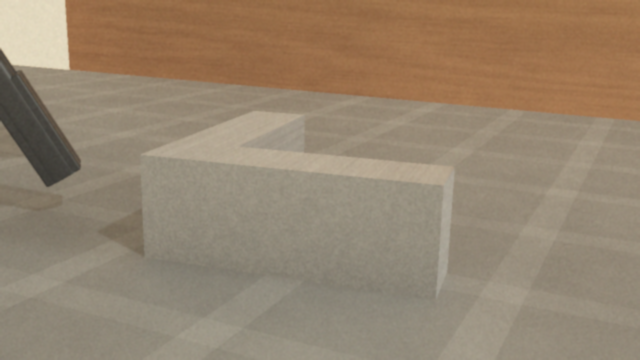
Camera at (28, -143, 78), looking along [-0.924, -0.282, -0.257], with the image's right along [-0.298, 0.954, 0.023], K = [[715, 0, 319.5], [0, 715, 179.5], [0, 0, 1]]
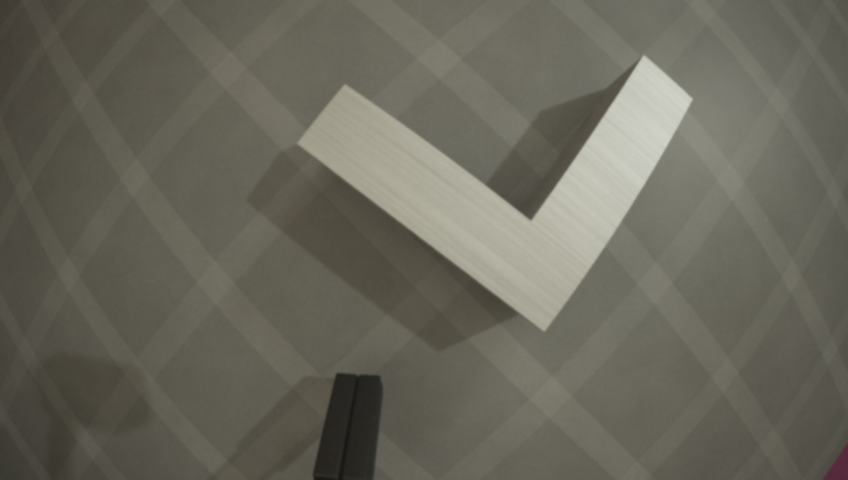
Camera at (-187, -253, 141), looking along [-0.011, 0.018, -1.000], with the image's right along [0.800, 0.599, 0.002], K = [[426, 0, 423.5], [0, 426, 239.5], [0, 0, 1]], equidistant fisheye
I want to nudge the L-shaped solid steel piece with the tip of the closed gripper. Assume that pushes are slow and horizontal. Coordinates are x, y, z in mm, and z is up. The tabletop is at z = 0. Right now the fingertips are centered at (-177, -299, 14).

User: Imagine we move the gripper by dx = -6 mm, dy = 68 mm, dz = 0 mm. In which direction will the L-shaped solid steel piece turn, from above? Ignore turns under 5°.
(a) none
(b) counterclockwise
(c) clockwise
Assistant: c

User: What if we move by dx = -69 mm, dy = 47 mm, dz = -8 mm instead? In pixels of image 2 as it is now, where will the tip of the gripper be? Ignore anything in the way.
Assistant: (282, 143)
